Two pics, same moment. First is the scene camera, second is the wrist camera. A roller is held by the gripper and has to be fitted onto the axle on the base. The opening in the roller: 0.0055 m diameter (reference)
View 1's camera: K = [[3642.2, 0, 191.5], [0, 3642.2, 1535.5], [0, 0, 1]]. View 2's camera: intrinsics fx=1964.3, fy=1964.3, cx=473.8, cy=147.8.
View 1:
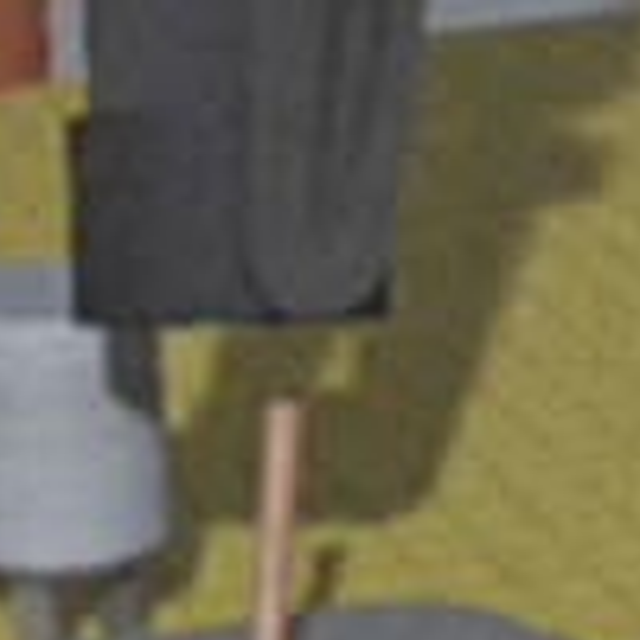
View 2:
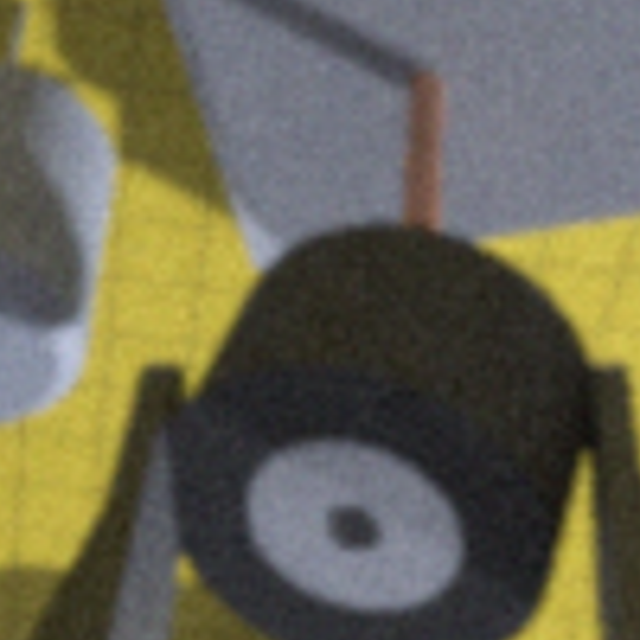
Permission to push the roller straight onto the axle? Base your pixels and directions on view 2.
No. Tilt the roller's tail end 13° right, pivoting on its leading end. Shift the roller 7 mm toward the camera. Then guide it straight on.
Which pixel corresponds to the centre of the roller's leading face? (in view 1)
(231, 324)
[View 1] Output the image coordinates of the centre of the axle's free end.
(284, 401)
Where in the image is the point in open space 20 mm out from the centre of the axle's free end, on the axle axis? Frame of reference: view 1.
(297, 216)
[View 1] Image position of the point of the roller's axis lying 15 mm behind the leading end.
(227, 181)
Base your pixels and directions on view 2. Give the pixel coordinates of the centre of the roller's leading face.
(416, 371)
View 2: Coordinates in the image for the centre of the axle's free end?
(419, 258)
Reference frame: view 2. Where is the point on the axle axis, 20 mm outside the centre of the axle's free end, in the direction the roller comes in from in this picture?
(414, 392)
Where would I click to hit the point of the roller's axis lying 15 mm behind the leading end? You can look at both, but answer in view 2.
(374, 475)
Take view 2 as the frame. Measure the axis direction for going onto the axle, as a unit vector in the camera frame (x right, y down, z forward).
[0.00, -0.55, 0.84]
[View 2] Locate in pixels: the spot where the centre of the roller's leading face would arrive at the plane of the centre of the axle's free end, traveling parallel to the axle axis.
(418, 316)
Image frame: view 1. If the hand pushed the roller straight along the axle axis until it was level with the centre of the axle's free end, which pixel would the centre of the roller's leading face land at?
(226, 403)
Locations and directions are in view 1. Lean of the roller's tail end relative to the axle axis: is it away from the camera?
Yes
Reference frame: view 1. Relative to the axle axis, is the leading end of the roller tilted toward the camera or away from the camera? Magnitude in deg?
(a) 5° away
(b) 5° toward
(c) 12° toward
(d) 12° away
c
